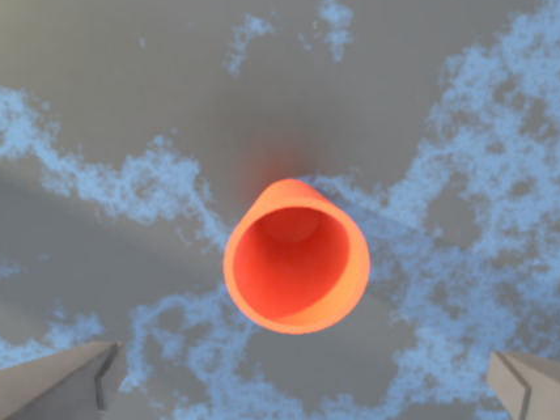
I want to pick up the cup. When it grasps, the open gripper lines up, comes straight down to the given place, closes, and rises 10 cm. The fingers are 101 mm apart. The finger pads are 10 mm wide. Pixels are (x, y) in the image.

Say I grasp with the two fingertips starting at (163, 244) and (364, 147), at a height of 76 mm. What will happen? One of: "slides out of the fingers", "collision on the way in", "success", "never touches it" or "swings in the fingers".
slides out of the fingers
